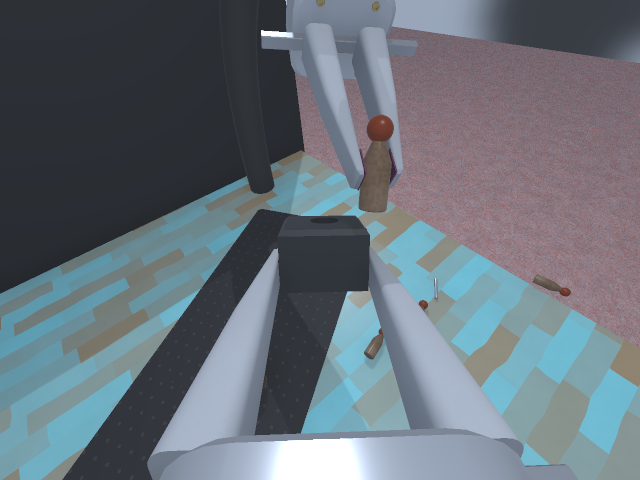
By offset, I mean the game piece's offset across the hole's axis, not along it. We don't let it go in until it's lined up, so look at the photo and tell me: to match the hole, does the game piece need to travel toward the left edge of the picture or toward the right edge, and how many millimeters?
Toward the left edge, 25.3 mm
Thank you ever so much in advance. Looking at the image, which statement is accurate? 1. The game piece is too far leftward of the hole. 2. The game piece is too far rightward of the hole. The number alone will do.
2
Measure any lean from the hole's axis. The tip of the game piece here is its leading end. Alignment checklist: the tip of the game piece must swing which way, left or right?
right
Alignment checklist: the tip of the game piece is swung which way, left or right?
left
